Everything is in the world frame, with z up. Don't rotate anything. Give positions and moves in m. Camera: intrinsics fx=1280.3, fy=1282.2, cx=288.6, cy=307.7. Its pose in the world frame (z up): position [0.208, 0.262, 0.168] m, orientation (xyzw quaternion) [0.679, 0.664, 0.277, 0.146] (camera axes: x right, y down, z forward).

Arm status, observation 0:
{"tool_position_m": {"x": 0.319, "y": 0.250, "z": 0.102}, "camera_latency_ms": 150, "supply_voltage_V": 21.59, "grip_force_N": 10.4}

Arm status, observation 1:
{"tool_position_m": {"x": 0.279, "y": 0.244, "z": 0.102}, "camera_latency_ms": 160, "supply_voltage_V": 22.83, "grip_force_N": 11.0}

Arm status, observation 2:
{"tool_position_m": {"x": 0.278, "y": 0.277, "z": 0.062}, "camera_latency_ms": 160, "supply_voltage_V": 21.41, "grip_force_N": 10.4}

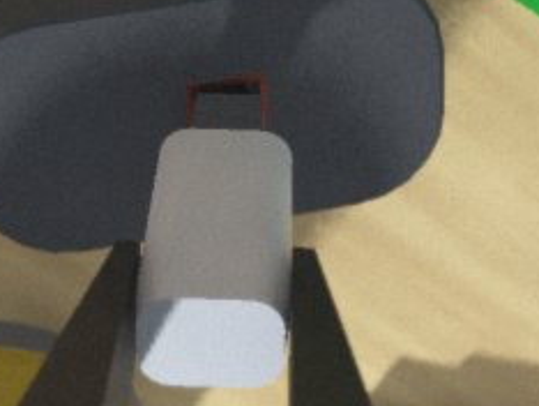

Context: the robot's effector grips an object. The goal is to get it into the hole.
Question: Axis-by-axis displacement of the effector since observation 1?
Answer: {"x": -0.001, "y": 0.033, "z": -0.040}

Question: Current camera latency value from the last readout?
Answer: 160 ms

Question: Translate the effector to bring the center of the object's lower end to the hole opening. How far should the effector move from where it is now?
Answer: {"x": 0.000, "y": 0.000, "z": -0.002}
